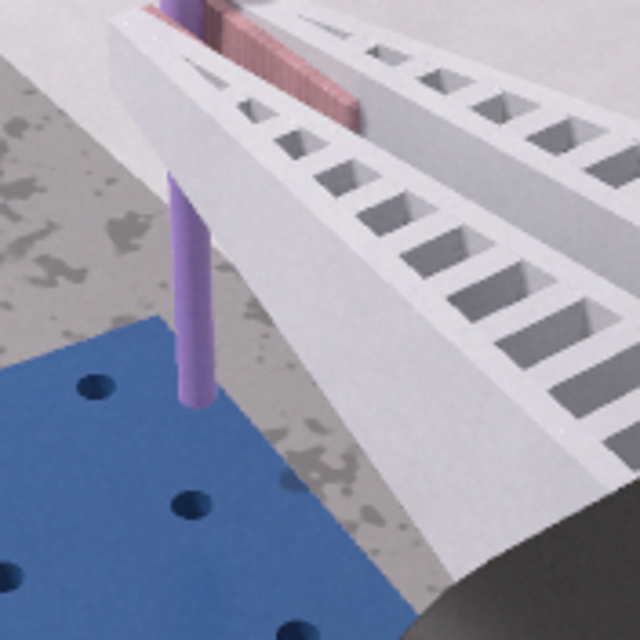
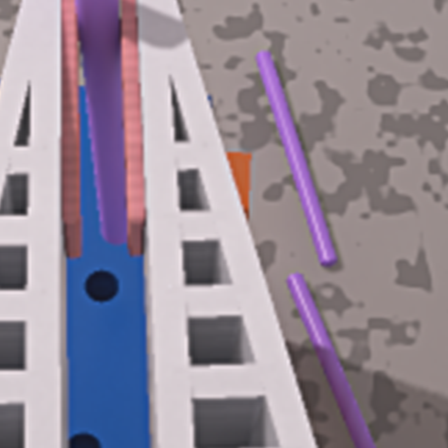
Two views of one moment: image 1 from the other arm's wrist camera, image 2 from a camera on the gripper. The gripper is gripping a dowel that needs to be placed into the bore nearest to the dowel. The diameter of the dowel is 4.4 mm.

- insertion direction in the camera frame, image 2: [0.01, 0.57, 0.82]
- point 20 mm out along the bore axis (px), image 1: x=189, y=376
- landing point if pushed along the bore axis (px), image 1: x=199, y=489
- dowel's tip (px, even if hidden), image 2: x=117, y=232
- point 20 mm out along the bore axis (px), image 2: x=100, y=225
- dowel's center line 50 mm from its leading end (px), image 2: x=98, y=24
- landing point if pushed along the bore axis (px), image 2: x=117, y=274
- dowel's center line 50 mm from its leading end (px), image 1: x=182, y=33
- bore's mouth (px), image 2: x=102, y=286
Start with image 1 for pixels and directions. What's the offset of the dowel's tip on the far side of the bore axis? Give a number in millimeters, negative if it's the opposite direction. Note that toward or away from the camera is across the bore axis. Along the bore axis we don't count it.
3
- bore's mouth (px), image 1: x=192, y=504
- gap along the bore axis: 14 mm
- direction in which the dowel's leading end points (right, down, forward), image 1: [0.01, 0.67, 0.74]
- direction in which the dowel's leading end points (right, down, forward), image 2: [0.05, 0.55, 0.83]
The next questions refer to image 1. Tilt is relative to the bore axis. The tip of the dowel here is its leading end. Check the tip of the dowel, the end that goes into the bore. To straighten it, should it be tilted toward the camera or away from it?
Toward the camera
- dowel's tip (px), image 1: x=197, y=399
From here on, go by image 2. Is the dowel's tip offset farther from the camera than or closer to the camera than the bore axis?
farther
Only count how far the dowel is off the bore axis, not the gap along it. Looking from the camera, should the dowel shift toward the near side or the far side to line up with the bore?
Near side
